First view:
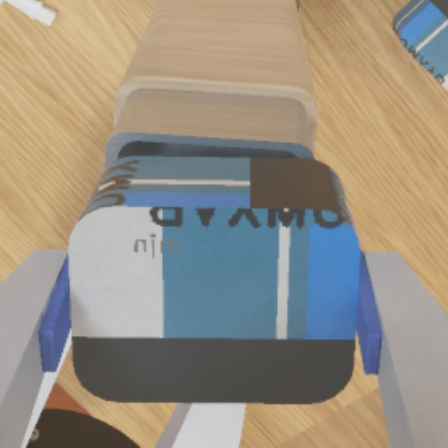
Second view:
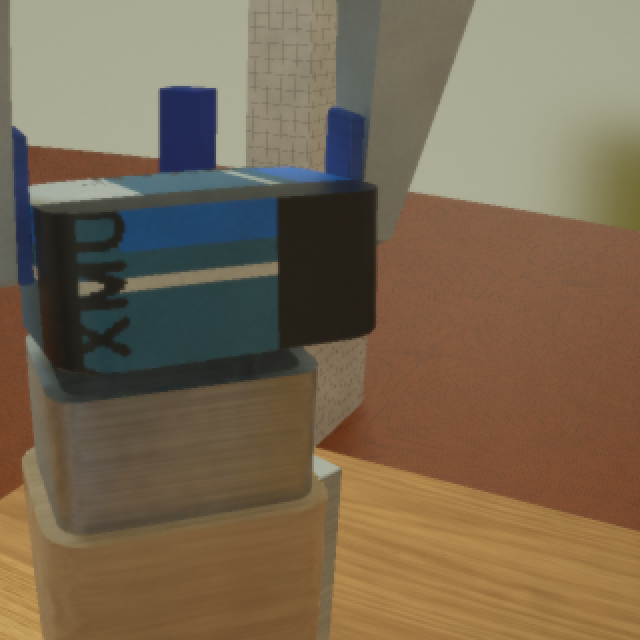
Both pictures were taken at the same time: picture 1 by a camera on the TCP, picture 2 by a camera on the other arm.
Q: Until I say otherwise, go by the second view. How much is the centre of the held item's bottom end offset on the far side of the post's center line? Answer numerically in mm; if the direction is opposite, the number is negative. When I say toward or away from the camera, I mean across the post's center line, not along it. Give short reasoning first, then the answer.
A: The second view: leading end at [193, 323], post at [166, 349]
The first view: leading end at [219, 244], post at [207, 204]
Let g be the gap along the axis, d the offset away from the second view's camera, and s the offset to the right in the second view
s ≈ 4.4 mm
In the second view it looks 3.9 mm out along the axis: 0.93 g + 0.38 d - 0.01 s = 3.9
In the first view it looks 7.5 mm out along the axis: 0.54 g - 0.82 d + 0.19 s = 7.5
Solving: g = 6.0 mm, d = -4.2 mm
So: -4.2
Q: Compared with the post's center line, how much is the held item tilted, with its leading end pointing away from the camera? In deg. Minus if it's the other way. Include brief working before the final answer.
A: If it were straight, the held item would be seen about 69° from end-on
It's seen about 75° from end-on
Its tail end leans 75 - 69 = 6° away from the camera, so its leading end points toward the camera
So: -6
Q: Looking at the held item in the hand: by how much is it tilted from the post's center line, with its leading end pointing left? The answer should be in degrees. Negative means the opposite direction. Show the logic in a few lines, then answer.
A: Leading end at [193, 323]
20 mm back along its center line: [189, 194]
If it were straight, that would be at [193, 196]
The difference has a component of 4.2 px left
At about 6.76 px/mm, that's 4.2 / 6.76 = 0.6 mm
Its tail end leans asin(0.6 / 20) = 2° that way, so its leading end points right
So: -2
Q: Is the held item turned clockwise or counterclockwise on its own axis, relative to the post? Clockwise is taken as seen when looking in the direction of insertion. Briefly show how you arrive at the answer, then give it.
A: Across its leading end, its midline runs from [36, 345] to [336, 305]
Matched to the post, that would run from [35, 342] to [339, 307]
So it's rolled about 3° counterclockwise
So: Counterclockwise
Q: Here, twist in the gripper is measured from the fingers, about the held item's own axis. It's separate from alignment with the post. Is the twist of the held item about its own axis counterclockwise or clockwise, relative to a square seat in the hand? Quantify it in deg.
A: 0°
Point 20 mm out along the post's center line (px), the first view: [200, 265]
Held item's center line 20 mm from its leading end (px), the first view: [214, 303]
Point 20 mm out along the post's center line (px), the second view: [164, 228]
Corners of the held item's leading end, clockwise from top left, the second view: [15, 316], [287, 282], [395, 334], [63, 382]
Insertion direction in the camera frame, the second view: [-0.02, 0.90, 0.43]
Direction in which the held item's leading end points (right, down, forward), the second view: [0.02, 0.94, 0.34]
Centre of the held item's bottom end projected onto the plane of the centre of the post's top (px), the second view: [194, 359]
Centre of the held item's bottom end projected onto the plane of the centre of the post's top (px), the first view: [221, 226]
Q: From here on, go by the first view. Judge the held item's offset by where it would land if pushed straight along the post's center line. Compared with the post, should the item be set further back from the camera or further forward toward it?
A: Further forward
